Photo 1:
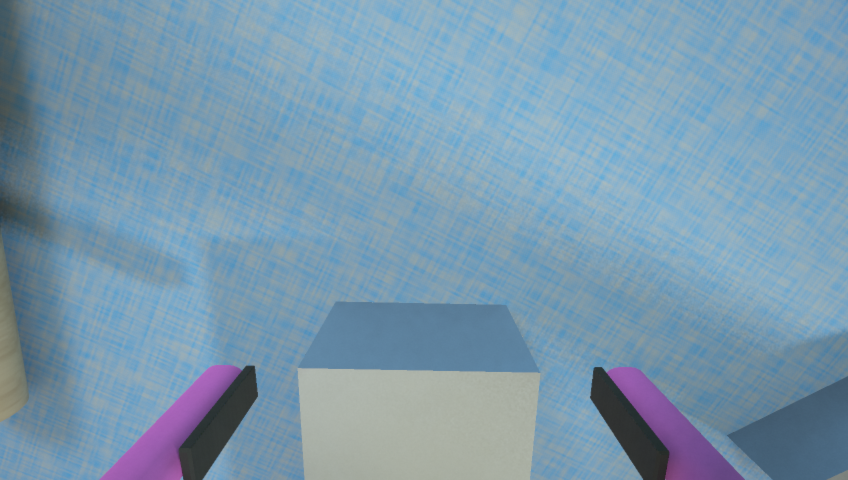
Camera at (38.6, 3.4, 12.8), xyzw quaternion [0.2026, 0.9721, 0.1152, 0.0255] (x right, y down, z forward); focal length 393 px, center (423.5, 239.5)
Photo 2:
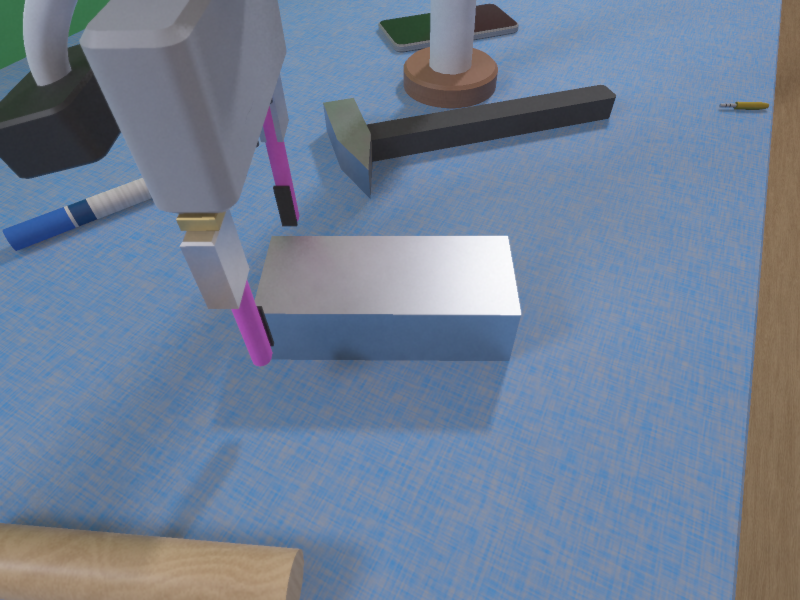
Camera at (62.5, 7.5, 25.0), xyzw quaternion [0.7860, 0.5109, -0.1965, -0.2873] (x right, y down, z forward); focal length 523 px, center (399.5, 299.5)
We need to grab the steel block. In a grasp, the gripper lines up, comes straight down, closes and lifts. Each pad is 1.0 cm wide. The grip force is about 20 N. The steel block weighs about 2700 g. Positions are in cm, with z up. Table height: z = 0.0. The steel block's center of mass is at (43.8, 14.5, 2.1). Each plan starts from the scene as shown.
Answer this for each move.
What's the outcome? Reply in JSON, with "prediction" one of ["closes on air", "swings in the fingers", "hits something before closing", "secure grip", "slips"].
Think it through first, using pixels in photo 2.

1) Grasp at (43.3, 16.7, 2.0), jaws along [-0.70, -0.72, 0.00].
Open fingertips: (350, 264) and (490, 300)
Their height above the table: 2.0 cm
Way in: a finger hits the steel block at (497, 269).
Answer: {"prediction": "hits something before closing"}

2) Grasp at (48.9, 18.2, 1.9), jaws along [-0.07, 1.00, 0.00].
Open fingertips: (415, 377) and (552, 313)
Their height above the table: 1.9 cm
Way in: clear.
The fingers overlap it by 2.3 cm from their tips.
They meet a corner or a slope.
That's too steep for friction to hold.
Answer: {"prediction": "slips"}
